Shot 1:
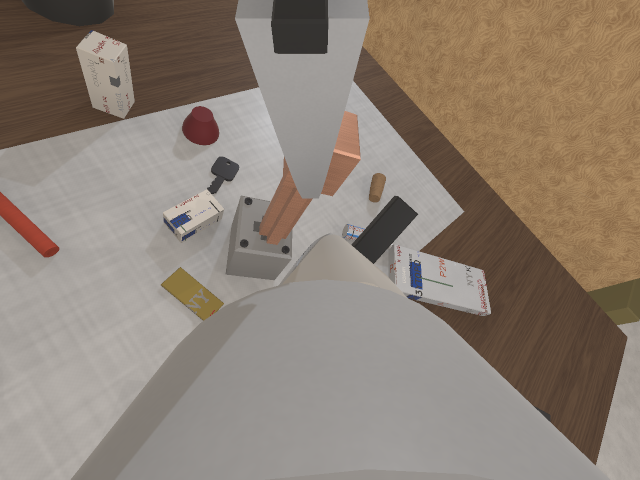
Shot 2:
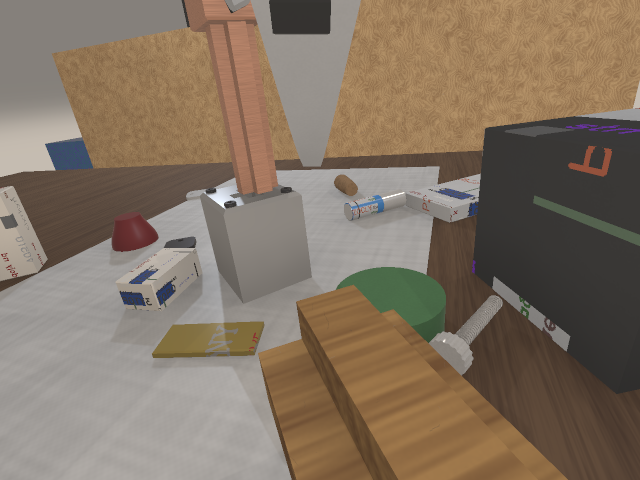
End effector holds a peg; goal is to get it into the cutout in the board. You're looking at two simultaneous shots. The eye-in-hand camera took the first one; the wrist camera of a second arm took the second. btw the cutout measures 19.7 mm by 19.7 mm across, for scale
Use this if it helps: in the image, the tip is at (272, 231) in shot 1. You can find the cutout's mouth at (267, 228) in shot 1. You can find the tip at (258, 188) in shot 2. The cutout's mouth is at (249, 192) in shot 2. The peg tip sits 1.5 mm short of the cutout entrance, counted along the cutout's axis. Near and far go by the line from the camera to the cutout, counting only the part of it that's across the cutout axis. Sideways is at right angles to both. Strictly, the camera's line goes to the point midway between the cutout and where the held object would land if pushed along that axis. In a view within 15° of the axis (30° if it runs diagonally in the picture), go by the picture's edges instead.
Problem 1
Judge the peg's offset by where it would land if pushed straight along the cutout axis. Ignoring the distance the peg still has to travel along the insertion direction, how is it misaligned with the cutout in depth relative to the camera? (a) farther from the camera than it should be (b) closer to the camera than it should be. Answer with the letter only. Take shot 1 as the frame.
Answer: b

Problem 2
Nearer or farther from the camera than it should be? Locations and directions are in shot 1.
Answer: nearer
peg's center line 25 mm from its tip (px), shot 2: (249, 139)
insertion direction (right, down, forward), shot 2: [0.10, 0.91, 0.40]

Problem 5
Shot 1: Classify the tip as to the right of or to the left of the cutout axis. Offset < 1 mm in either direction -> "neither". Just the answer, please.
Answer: right
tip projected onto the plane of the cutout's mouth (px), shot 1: (272, 232)

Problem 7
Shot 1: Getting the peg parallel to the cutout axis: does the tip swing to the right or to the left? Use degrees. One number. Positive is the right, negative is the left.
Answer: 0

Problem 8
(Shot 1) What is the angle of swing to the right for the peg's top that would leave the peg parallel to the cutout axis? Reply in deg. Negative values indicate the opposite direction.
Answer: 0

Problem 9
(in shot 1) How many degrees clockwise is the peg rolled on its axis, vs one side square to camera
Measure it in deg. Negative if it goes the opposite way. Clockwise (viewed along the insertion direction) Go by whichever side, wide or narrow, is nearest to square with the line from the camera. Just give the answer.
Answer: -22
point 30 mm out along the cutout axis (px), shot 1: (278, 207)
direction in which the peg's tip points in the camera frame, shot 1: [-0.37, 0.41, 0.84]
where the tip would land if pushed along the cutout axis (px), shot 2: (258, 191)
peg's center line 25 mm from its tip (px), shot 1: (282, 214)

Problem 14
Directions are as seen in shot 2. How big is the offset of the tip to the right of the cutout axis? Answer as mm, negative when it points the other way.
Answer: +4.6
